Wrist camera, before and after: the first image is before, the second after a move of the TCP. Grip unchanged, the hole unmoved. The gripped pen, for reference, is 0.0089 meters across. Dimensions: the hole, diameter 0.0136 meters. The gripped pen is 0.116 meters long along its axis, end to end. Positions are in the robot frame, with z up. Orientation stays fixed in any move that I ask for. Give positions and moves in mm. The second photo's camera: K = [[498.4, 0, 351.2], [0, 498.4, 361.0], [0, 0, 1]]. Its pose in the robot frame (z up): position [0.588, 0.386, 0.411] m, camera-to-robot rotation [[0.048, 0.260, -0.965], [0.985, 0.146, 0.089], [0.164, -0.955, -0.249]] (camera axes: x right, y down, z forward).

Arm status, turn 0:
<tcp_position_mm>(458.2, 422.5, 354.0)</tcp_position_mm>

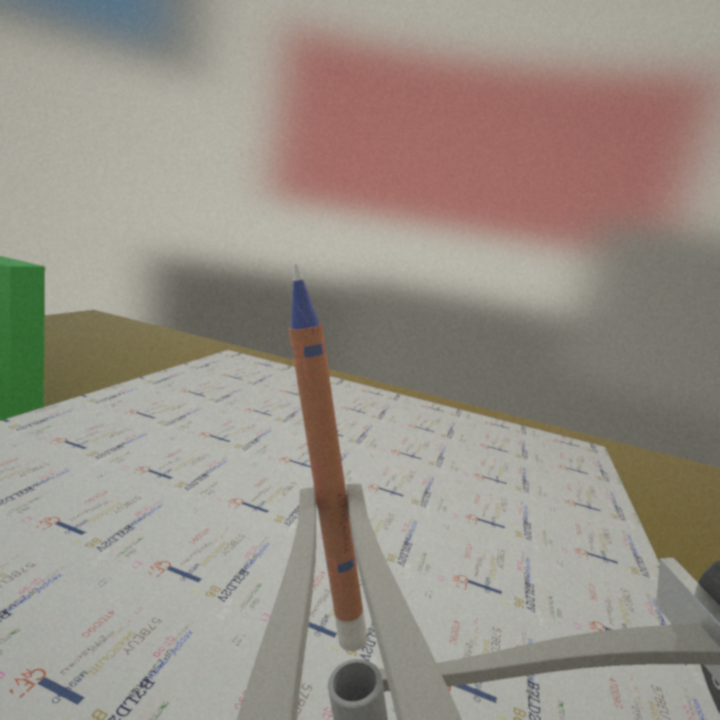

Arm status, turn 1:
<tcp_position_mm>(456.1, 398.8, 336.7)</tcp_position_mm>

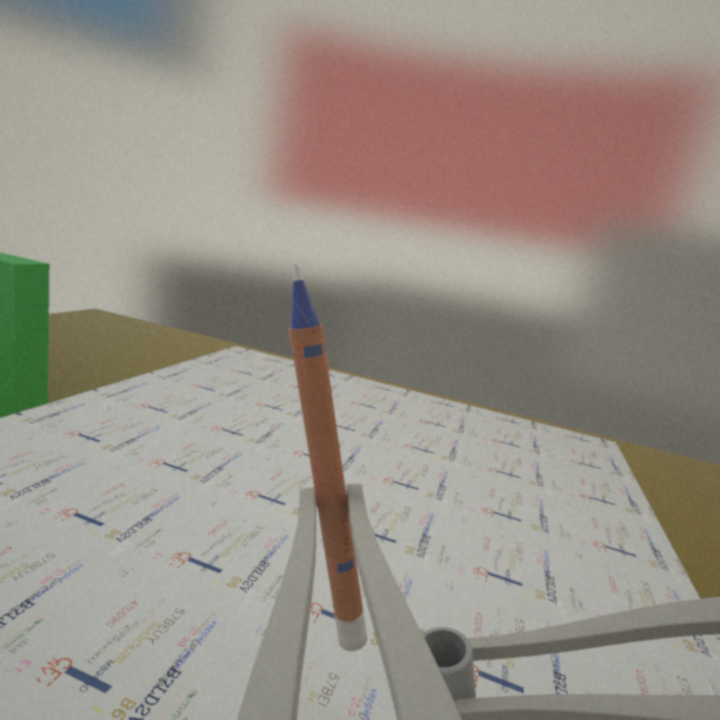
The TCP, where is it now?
(456.1, 398.8, 336.7)
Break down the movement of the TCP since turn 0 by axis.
(-2.1, -23.7, -17.3)
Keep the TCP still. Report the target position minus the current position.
(0.0, 0.0, 0.0)
